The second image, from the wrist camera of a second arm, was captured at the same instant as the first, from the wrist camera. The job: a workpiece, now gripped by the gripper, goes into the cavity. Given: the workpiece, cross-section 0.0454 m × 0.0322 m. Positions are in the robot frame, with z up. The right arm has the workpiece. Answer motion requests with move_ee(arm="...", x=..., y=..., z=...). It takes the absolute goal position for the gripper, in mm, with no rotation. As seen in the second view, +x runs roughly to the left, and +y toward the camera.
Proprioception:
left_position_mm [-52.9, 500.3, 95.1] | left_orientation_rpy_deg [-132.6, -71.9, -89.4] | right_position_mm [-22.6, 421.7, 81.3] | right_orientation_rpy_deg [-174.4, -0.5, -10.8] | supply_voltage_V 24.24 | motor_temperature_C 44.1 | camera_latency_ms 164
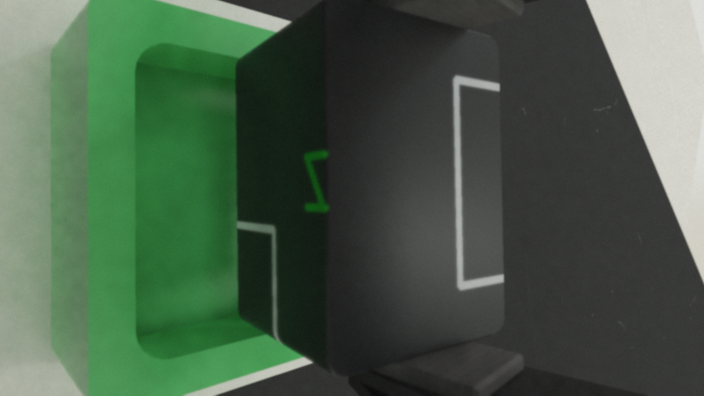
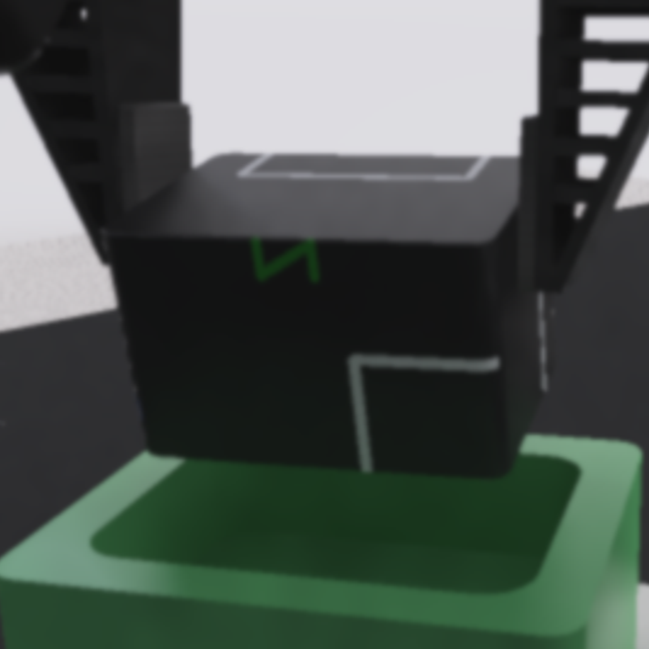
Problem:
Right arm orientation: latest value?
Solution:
[-174.4, -0.5, -10.8]
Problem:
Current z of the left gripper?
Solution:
95.1
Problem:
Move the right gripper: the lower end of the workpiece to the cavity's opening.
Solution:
move_ee(arm="right", x=-22.6, y=432.6, z=72.9)
